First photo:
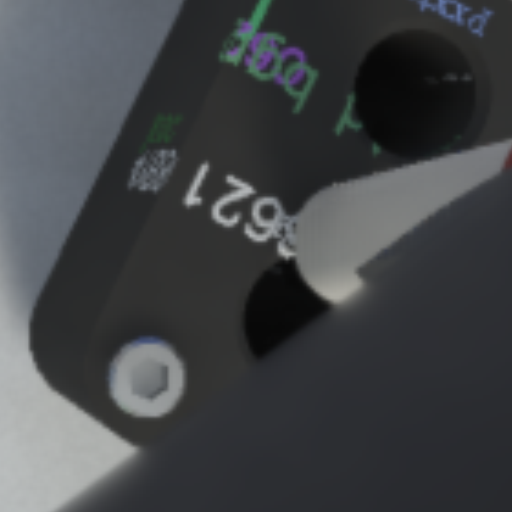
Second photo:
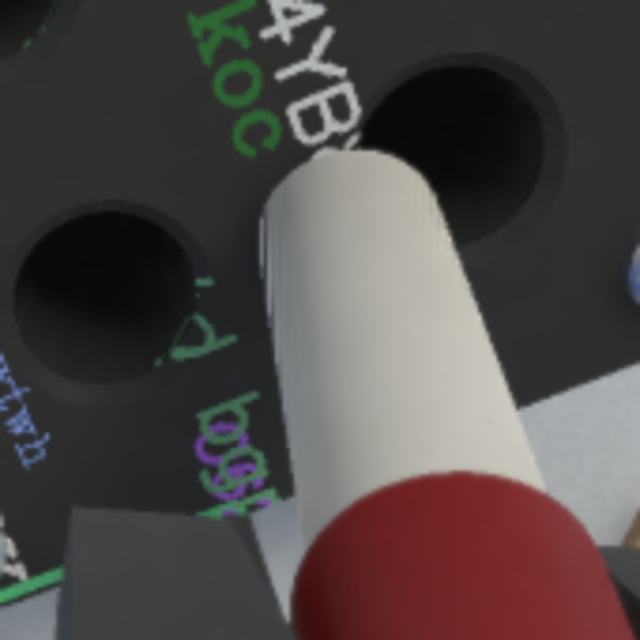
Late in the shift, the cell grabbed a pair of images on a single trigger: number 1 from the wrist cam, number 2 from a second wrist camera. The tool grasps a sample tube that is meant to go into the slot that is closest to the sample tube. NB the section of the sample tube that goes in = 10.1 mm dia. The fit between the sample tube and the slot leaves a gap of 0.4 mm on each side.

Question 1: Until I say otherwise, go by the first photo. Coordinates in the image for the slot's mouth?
[309, 320]
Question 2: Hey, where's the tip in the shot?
[347, 244]
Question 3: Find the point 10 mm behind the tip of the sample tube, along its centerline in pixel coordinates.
[396, 236]
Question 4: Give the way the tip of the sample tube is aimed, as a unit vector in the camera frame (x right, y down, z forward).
[-0.23, 0.09, 0.97]
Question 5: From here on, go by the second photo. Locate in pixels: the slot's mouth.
[453, 164]
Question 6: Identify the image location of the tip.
[347, 229]
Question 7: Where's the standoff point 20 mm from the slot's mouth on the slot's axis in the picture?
[565, 283]
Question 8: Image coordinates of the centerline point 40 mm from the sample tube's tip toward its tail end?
[447, 611]
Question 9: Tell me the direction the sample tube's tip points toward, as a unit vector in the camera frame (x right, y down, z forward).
[0.11, -0.47, 0.87]
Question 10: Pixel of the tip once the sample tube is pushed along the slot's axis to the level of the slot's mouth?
[340, 219]
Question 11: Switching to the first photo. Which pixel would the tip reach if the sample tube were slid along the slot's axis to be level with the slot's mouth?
[340, 243]
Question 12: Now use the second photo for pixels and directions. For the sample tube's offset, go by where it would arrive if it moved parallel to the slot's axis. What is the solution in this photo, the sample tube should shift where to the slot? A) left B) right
B
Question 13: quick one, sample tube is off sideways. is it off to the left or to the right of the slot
to the left
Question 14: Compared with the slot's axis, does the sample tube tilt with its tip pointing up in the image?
Yes
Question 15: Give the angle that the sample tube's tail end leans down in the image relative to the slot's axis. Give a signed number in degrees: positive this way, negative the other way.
3.7
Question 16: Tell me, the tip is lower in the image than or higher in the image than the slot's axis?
Lower
